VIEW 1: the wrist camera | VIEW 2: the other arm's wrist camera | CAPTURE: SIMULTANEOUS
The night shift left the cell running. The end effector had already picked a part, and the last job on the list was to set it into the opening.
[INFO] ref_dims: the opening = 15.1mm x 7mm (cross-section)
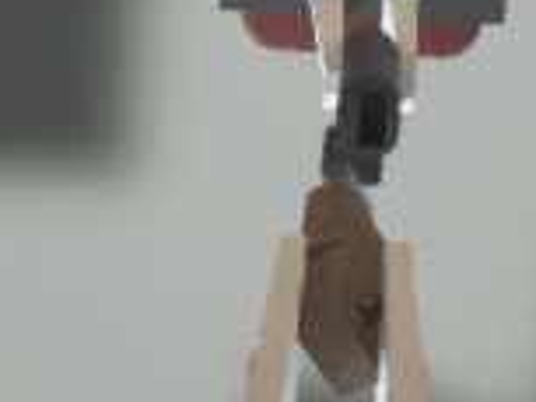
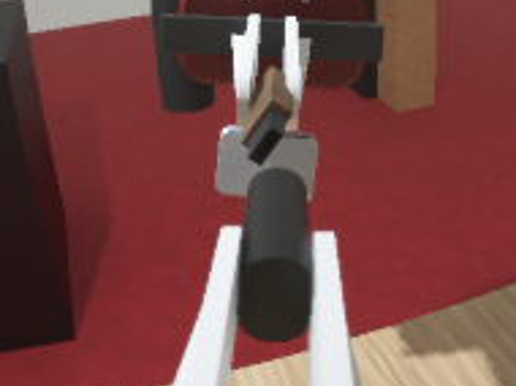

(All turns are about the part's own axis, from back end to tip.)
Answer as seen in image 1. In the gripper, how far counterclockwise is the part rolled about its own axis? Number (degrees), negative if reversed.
31
